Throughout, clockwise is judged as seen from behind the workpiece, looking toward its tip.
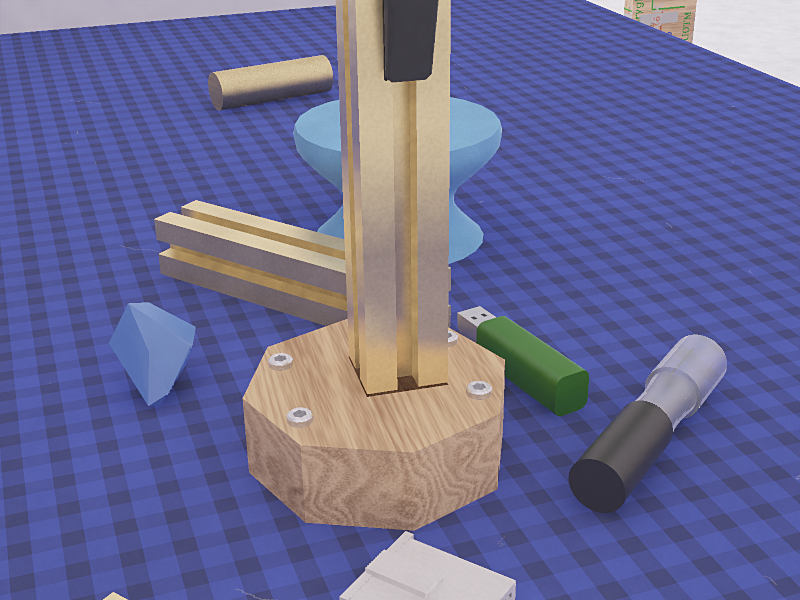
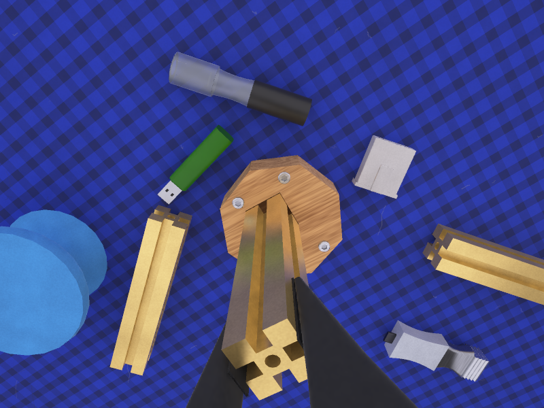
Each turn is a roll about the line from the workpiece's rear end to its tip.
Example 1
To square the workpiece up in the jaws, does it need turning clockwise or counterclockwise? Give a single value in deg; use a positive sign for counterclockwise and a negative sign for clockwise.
0
